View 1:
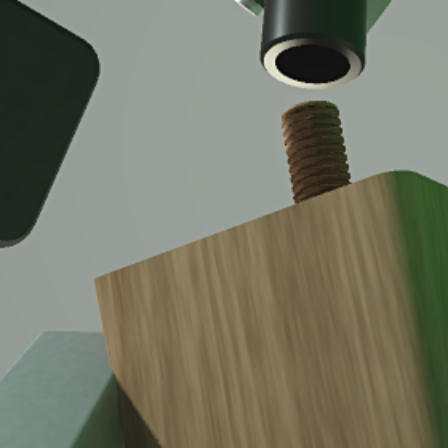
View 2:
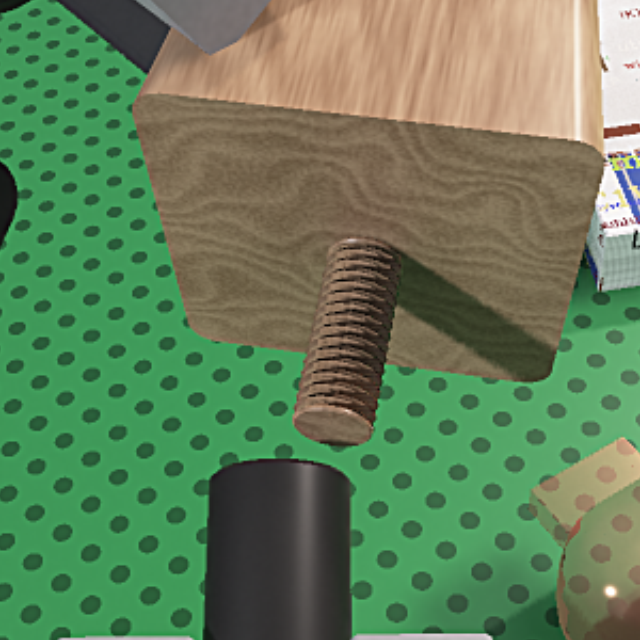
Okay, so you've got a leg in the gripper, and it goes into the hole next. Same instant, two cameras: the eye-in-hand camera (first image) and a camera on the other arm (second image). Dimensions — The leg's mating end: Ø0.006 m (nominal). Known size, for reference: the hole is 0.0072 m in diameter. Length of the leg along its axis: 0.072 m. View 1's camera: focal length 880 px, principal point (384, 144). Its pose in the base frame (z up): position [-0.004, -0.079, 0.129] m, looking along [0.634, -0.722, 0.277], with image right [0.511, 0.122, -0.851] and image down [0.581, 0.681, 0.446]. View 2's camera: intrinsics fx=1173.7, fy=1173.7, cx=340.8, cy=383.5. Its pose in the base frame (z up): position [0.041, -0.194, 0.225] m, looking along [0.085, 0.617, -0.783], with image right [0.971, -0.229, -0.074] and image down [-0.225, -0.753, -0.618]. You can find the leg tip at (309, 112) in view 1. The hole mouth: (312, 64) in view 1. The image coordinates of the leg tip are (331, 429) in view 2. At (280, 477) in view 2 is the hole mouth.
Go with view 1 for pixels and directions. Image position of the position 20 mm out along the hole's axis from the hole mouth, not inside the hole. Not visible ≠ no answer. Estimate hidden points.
(300, 264)

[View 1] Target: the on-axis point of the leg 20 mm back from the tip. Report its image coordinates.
(343, 309)

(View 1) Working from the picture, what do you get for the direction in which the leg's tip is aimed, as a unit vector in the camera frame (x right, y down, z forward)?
[-0.18, -0.92, 0.36]

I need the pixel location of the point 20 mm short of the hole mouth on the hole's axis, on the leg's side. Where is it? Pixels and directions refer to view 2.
(283, 231)

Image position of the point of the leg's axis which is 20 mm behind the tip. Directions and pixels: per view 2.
(376, 203)

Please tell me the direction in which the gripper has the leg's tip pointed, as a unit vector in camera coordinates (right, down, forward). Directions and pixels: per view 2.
[-0.17, 0.87, -0.47]

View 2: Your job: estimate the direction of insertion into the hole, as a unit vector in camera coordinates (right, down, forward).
[0.00, 0.93, -0.36]

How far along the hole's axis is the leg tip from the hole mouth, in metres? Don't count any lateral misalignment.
0.0027 m

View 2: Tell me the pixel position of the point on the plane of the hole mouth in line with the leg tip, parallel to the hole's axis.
(331, 465)

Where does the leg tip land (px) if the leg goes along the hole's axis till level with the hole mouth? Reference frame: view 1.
(310, 89)

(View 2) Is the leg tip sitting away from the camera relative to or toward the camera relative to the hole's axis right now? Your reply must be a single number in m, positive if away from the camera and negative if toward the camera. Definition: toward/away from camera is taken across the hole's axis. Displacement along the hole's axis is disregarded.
-0.0031

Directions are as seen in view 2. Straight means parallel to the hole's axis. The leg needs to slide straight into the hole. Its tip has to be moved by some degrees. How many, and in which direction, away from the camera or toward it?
7 degrees, away from the camera.

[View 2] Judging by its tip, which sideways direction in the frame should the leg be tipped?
Right

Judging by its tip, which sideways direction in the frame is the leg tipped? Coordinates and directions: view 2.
Left
